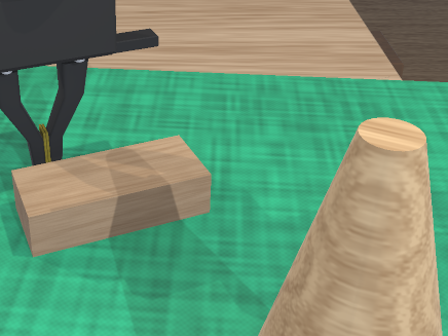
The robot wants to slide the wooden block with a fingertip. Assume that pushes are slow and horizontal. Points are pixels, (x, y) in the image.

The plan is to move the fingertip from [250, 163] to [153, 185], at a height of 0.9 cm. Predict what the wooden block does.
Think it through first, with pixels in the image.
In the image, it goes mostly left.
The center of mass is at [111, 191]. Projected to the push's height, it's at [111, 196].
The push's line passes through the center of mass.
Pushing left, through the center of mass, slides it with almost no turn.
Answer: It slides along with almost no turn.
